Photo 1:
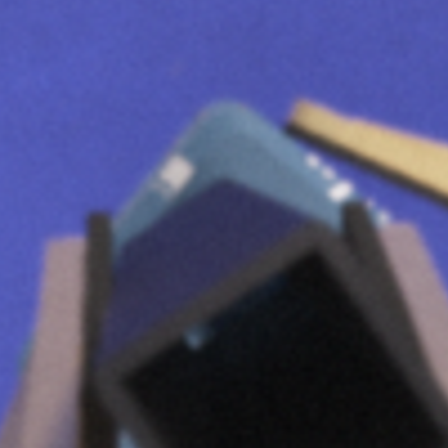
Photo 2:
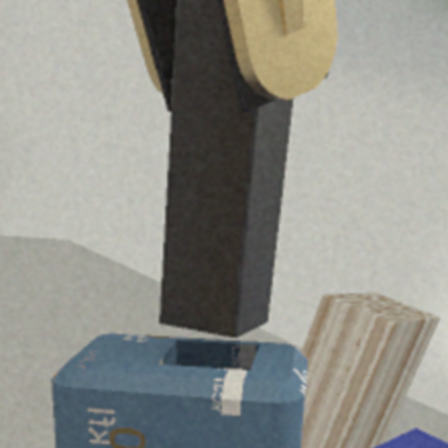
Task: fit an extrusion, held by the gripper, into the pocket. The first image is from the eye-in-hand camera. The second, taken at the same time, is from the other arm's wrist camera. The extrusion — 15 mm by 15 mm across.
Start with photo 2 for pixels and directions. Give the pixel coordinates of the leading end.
(214, 322)

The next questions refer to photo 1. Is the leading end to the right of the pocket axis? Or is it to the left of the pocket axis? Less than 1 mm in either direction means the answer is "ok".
Left

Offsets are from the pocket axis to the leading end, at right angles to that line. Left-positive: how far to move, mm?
-2 mm

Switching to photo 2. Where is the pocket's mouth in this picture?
(211, 354)

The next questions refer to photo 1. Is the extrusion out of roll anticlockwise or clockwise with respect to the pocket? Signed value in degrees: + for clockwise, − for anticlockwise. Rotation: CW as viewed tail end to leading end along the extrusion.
17

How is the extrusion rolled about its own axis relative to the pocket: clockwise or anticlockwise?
Clockwise

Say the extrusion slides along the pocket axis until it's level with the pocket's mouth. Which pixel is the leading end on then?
(208, 260)

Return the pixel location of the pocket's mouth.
(223, 274)

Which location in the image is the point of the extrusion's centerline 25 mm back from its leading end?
(220, 289)

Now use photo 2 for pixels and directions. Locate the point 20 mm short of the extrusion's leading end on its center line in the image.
(224, 205)

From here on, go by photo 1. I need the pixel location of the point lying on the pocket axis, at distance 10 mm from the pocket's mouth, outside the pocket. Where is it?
(226, 287)

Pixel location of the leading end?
(208, 266)

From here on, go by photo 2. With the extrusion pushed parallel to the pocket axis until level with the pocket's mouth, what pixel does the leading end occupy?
(213, 350)

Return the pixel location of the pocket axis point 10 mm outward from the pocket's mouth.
(212, 298)

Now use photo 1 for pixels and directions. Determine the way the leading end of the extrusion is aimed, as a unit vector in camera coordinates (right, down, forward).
[0.00, 0.03, 1.00]

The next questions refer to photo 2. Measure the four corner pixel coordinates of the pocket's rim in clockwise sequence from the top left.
(176, 340), (259, 345), (250, 370), (157, 364)

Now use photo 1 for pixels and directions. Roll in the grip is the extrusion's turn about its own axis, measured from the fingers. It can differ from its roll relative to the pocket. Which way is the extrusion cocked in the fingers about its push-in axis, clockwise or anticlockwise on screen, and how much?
anticlockwise, 32°

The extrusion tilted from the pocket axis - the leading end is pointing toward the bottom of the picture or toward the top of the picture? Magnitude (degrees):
3° down

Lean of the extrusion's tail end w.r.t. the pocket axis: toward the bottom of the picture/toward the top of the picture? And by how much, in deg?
3° up

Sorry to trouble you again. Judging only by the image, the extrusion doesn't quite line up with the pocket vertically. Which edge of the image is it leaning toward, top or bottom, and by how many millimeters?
Top, 2 mm

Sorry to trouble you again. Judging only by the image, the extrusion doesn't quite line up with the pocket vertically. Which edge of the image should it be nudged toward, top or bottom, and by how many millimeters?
Bottom, 2 mm

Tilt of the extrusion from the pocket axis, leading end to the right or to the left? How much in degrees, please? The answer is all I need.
1° left

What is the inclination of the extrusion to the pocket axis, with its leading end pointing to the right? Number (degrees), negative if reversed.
-1
